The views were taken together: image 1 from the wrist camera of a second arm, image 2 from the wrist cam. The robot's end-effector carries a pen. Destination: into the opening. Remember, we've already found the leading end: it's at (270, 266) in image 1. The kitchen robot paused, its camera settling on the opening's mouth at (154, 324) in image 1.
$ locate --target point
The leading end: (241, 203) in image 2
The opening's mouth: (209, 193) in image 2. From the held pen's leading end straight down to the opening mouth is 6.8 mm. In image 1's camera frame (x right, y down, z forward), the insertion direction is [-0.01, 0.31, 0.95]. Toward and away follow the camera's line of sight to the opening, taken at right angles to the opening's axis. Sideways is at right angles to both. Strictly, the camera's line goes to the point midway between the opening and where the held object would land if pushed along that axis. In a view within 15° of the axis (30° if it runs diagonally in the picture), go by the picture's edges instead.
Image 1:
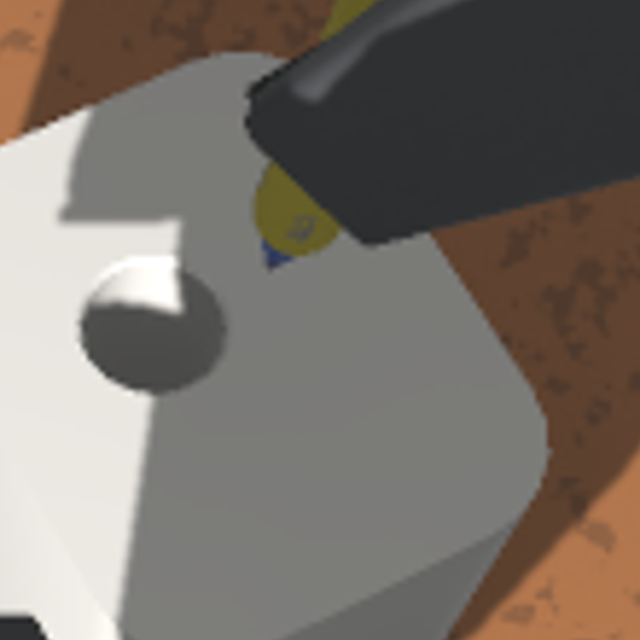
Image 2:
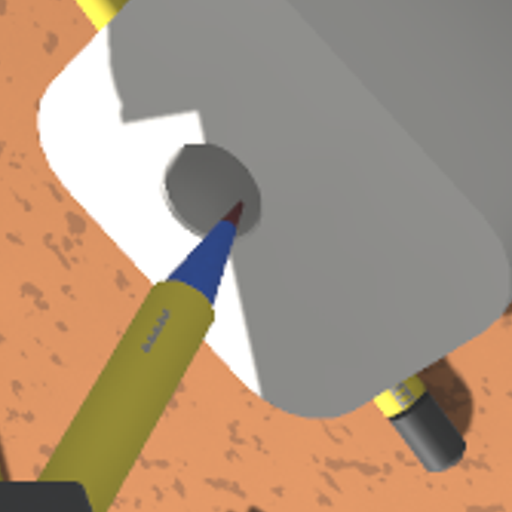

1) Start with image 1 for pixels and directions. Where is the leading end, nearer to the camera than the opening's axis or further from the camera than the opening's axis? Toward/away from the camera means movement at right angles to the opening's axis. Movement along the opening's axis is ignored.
further
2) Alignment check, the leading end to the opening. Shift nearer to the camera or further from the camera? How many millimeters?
nearer, 3.8 mm
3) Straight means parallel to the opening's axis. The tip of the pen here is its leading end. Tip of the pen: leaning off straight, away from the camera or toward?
Away
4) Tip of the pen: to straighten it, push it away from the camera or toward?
Toward
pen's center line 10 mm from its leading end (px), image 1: (288, 230)
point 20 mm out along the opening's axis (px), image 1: (178, 199)
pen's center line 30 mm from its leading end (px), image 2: (118, 414)
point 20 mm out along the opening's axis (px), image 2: (115, 285)
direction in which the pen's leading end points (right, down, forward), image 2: [0.46, -0.70, 0.55]
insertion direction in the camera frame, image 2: [0.56, -0.51, 0.65]
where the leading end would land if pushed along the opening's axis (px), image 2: (271, 172)
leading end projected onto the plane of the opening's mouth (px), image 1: (258, 306)
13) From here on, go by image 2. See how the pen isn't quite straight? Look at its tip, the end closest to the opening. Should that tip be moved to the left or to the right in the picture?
Right
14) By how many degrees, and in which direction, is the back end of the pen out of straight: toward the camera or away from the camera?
7°, away from the camera
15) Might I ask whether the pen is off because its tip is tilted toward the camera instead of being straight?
Yes
